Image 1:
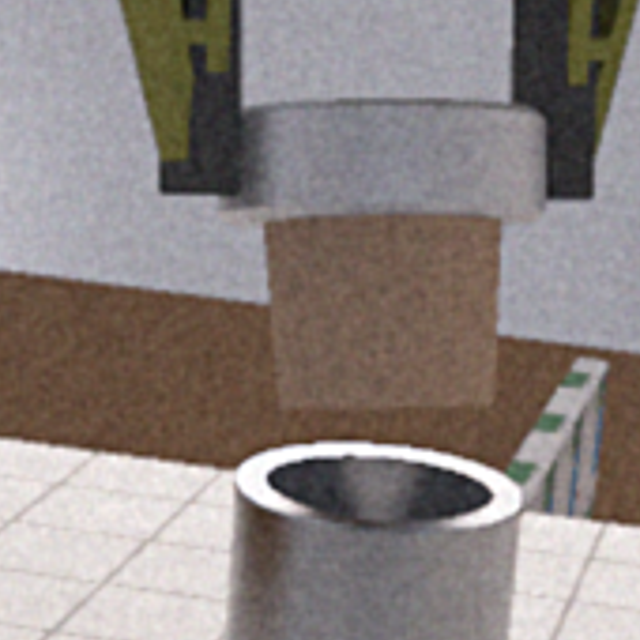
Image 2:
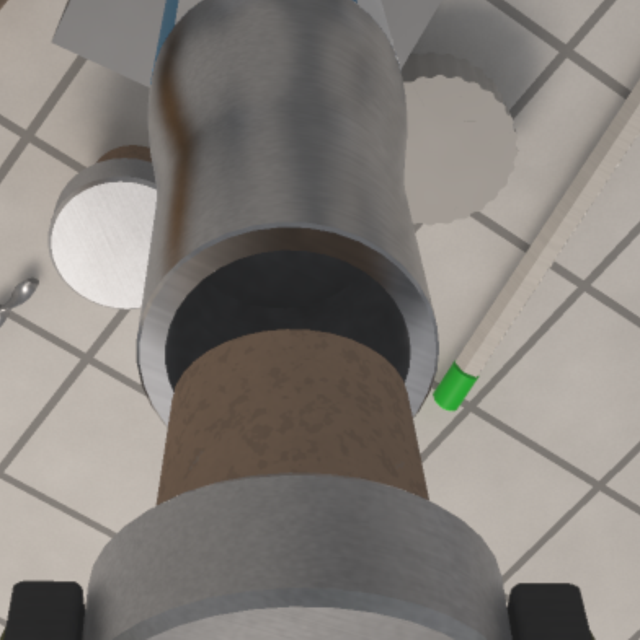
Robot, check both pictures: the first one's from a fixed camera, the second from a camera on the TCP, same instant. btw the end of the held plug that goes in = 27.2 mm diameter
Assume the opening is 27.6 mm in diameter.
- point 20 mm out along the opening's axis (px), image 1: [393, 320]
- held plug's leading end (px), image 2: [290, 409]
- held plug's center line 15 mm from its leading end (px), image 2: [293, 532]
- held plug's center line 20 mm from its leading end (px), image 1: [383, 233]
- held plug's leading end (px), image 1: [386, 405]

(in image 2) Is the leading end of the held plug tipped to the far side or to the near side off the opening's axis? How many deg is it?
near side, 14.9 degrees

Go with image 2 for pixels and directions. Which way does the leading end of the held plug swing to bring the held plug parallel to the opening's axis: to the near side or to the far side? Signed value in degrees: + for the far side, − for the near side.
14.9
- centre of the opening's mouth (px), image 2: [287, 357]
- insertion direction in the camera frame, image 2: [0.00, -0.42, 0.91]
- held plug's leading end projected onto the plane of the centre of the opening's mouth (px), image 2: [287, 357]
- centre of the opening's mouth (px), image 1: [380, 485]
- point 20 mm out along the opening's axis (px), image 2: [292, 471]
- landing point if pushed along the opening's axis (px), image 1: [379, 485]

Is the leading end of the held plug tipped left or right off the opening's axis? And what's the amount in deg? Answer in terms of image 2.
right, 0.9 degrees

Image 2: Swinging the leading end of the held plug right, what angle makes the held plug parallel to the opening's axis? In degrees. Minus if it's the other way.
-0.9
